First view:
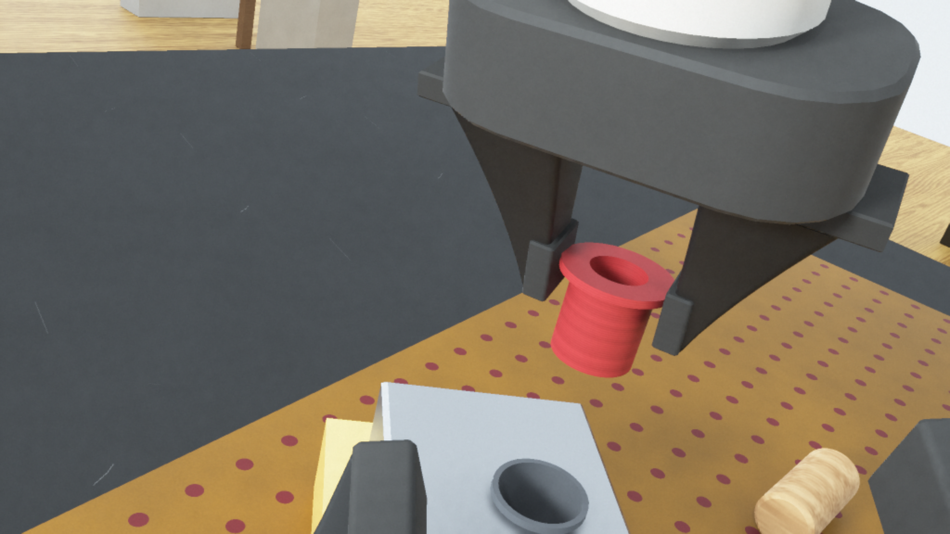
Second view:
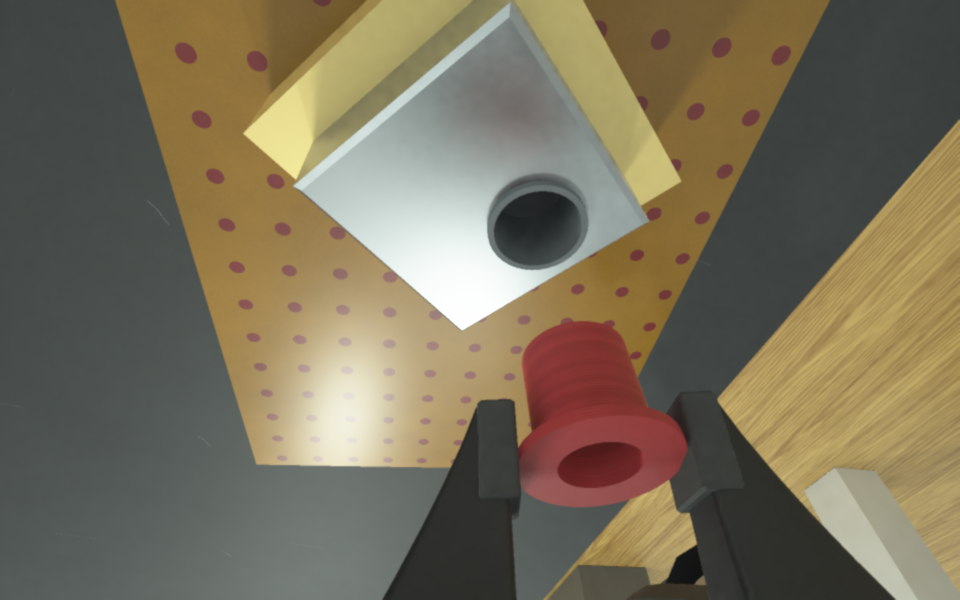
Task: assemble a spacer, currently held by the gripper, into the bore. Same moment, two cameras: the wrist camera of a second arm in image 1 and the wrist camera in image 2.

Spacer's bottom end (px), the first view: (591, 352)
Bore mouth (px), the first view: (540, 491)
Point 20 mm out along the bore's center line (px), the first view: (561, 431)
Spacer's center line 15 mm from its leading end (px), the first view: (609, 299)
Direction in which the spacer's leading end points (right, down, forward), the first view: [-0.22, 0.87, 0.44]
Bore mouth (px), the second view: (538, 230)
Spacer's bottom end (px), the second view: (573, 358)
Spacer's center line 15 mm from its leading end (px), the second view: (590, 424)
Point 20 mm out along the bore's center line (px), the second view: (550, 280)
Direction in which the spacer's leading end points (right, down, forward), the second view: [-0.06, -0.67, 0.74]
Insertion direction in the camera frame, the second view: [-0.06, -0.67, 0.74]
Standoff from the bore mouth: 44.1 mm
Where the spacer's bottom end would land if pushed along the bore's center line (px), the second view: (541, 228)
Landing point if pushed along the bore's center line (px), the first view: (544, 492)
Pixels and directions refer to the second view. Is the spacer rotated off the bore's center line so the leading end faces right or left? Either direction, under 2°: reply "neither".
neither
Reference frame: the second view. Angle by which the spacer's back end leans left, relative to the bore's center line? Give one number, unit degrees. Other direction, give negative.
0
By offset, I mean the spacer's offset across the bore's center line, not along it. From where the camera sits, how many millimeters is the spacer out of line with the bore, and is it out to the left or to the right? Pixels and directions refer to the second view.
0.8 mm, to the right
